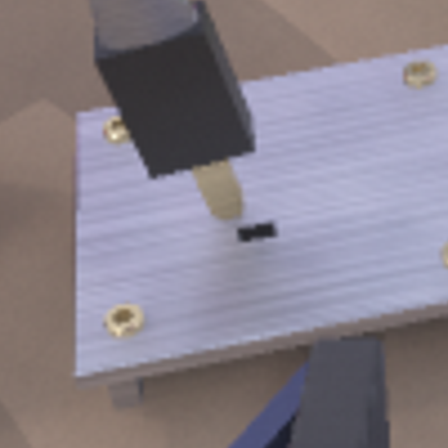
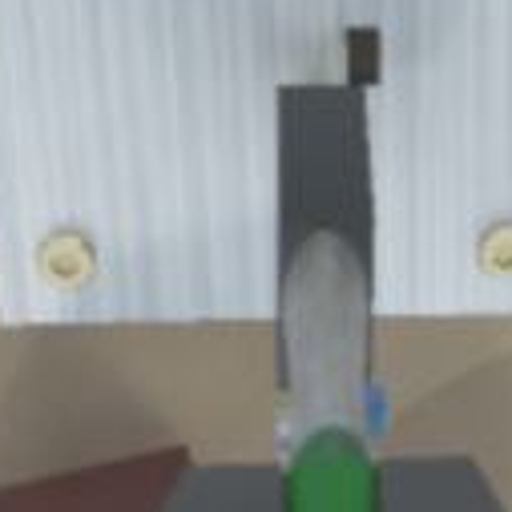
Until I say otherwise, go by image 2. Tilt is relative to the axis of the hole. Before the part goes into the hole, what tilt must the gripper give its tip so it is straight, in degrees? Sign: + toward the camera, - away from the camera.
-7°
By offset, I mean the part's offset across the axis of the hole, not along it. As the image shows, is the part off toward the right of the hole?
No
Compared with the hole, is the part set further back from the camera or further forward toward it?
Further back
